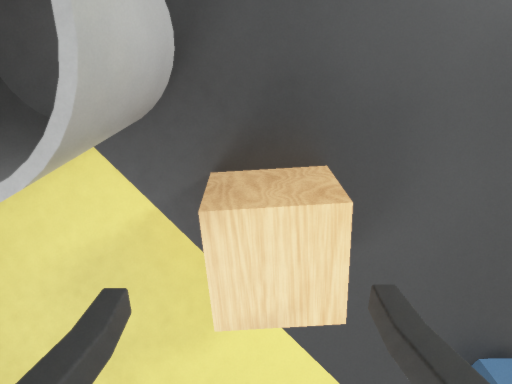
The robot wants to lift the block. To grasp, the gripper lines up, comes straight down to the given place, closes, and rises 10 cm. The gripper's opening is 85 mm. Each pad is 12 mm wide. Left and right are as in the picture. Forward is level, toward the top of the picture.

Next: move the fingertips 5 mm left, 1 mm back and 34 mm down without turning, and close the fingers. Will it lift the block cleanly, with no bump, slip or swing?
No

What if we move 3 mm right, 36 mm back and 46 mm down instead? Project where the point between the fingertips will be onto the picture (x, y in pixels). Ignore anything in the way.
[255, 295]

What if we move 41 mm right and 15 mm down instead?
[352, 273]

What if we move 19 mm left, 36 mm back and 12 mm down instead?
[206, 349]

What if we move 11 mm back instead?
[250, 324]

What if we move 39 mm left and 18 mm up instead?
[123, 341]

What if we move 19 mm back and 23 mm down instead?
[250, 299]

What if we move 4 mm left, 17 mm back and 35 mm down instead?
[242, 277]

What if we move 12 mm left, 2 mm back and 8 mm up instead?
[213, 320]
